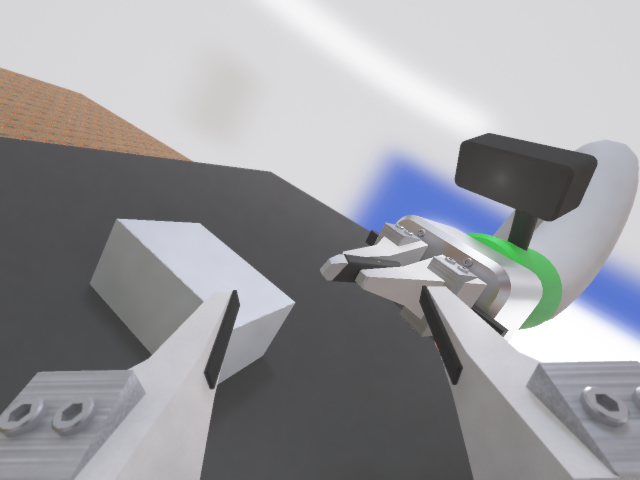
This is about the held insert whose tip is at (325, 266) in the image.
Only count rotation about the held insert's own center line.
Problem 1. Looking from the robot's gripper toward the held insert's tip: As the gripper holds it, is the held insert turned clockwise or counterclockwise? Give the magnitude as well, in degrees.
Counterclockwise, 19°
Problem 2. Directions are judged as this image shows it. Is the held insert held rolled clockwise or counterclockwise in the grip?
Clockwise
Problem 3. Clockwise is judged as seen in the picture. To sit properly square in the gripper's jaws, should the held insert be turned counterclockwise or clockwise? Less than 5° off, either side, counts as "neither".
Counterclockwise
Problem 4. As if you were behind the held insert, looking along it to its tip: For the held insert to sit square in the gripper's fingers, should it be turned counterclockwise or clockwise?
Clockwise
